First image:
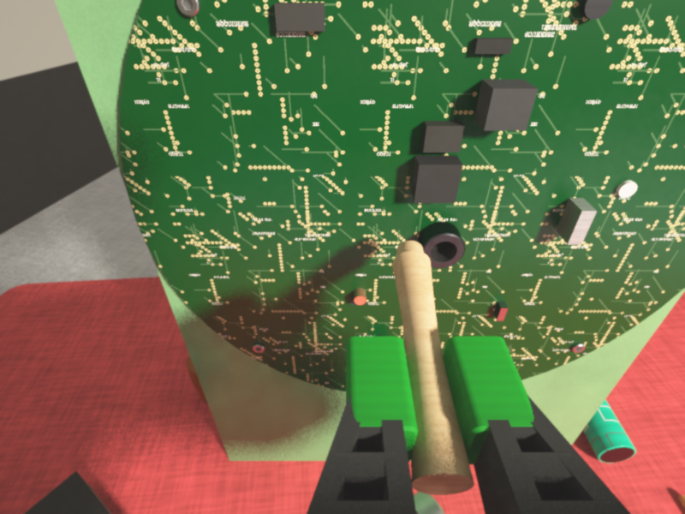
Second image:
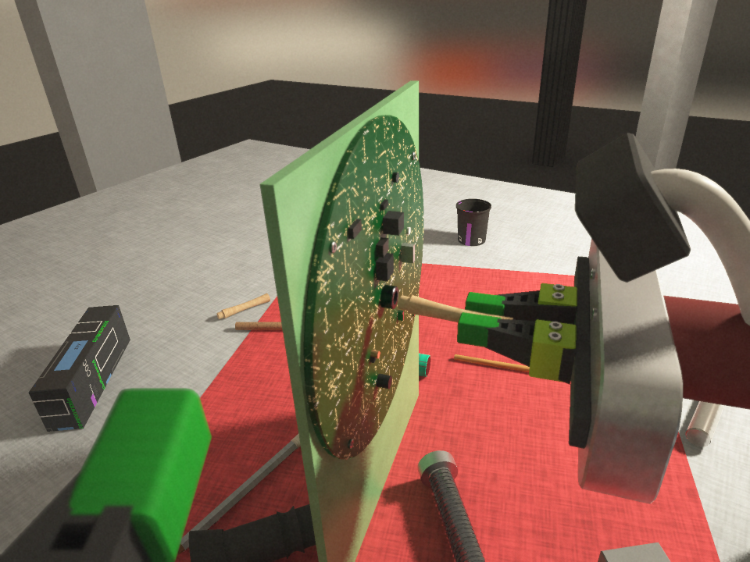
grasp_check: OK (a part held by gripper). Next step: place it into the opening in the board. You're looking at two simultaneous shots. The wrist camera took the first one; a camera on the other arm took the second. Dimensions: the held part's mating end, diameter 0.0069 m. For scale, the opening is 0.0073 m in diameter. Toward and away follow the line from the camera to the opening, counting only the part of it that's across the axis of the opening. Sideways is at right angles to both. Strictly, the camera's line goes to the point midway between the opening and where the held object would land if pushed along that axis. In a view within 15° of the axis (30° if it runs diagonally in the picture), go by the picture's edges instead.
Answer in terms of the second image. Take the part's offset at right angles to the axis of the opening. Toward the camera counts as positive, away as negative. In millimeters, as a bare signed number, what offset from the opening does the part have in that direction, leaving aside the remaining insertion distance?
11.9

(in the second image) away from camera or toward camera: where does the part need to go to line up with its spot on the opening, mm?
away from camera, 11.9 mm

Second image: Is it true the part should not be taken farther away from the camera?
No

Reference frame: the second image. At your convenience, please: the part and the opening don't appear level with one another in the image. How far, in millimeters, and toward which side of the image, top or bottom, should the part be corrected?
Toward the top, 1.8 mm

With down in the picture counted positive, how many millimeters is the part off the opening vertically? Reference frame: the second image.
1.8 mm

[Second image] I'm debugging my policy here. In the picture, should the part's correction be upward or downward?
Upward

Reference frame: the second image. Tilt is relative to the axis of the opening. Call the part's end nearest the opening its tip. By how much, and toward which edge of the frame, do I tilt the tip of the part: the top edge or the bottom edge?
5° toward the bottom edge

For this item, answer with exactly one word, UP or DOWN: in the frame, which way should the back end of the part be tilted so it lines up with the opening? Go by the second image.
UP

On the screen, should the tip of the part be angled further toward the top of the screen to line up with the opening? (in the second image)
No
